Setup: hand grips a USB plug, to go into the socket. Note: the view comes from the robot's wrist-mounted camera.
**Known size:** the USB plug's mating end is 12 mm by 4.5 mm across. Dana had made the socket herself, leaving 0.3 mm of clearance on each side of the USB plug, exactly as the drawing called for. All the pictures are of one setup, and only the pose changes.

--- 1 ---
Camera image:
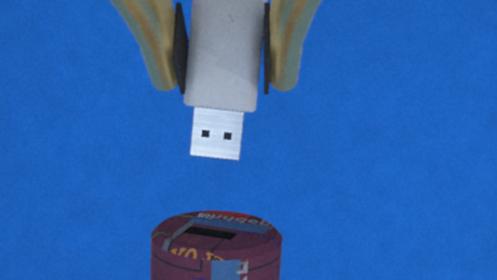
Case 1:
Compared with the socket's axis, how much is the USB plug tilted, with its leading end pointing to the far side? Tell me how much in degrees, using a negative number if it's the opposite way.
-3.8
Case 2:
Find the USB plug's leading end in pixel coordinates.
(214, 157)
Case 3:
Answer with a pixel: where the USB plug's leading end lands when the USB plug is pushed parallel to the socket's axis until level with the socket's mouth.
(212, 231)

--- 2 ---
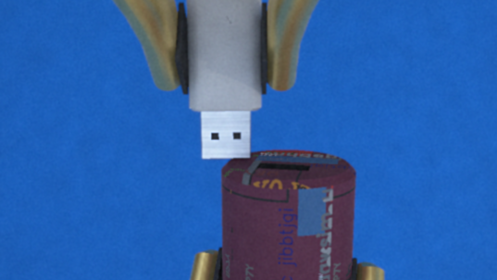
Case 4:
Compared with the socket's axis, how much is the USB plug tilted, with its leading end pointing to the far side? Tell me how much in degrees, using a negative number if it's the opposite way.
0.0
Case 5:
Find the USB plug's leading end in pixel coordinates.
(225, 156)
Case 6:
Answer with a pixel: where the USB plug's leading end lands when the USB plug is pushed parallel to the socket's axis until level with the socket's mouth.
(226, 163)

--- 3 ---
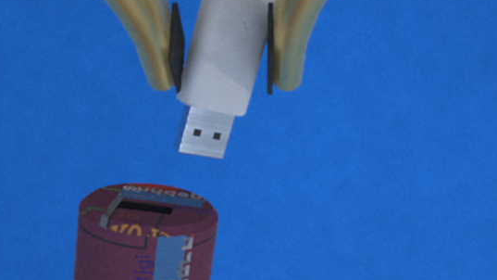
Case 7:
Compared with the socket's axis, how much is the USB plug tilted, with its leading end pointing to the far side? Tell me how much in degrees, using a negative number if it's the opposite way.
1.3
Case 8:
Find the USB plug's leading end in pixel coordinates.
(197, 153)
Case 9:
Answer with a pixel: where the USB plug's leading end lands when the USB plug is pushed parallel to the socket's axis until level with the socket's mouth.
(192, 200)

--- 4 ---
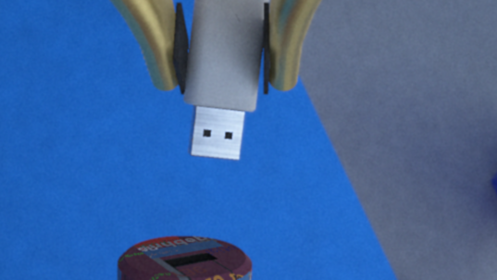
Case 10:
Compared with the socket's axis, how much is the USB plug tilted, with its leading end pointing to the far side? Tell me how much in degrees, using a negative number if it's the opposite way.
-4.2
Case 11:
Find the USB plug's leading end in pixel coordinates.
(213, 156)
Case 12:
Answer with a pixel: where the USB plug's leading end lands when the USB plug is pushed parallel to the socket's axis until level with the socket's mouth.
(208, 256)

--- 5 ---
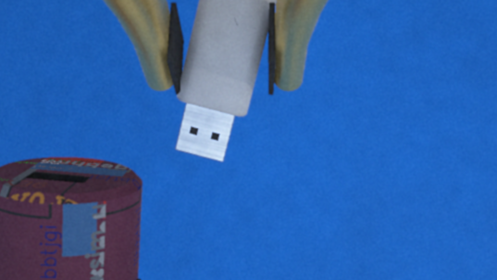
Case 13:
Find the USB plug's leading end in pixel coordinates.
(199, 154)
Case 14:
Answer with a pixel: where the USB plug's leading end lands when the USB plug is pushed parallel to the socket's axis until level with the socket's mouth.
(198, 169)

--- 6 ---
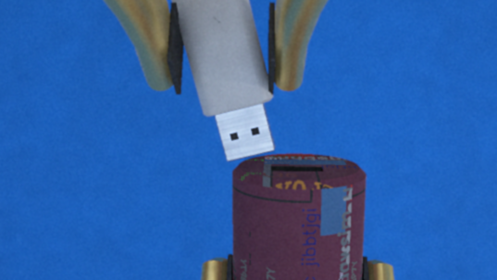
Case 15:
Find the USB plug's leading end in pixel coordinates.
(251, 154)
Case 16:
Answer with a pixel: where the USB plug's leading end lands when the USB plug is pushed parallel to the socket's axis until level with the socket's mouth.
(251, 167)

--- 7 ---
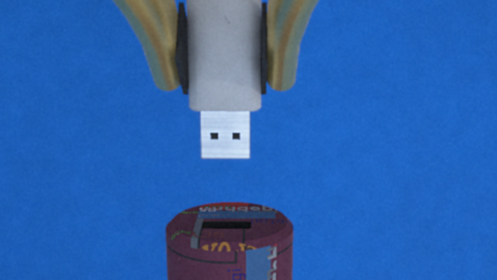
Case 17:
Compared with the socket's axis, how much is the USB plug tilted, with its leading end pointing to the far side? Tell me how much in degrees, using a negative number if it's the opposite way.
0.0
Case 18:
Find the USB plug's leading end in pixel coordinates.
(225, 156)
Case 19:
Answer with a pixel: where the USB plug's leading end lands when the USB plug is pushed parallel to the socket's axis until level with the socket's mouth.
(226, 225)
